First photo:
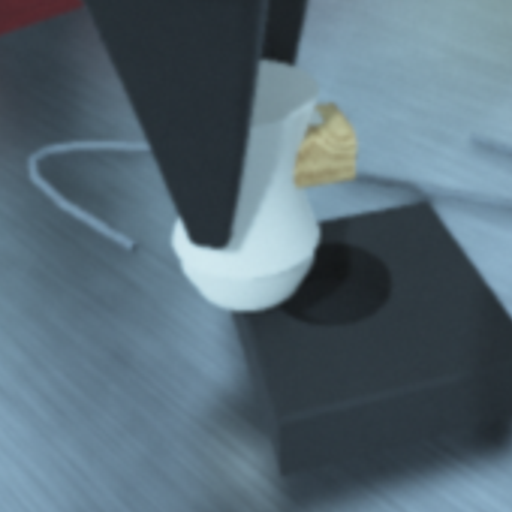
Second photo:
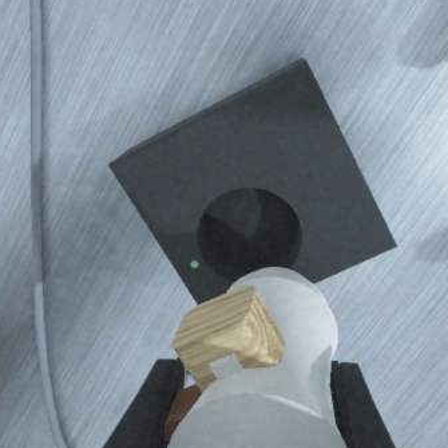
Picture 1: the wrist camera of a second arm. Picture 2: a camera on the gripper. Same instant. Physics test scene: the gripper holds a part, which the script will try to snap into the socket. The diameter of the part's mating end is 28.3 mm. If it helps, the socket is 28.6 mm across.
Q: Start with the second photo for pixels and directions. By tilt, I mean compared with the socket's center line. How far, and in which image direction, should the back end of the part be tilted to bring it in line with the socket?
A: 4° to the right
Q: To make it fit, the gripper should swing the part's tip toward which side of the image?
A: Left
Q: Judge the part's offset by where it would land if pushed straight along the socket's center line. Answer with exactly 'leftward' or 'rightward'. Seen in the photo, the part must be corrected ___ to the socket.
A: leftward
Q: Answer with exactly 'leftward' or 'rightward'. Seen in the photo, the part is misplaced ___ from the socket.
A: rightward
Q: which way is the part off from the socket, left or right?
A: right
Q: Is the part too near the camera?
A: No
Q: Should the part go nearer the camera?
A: Yes
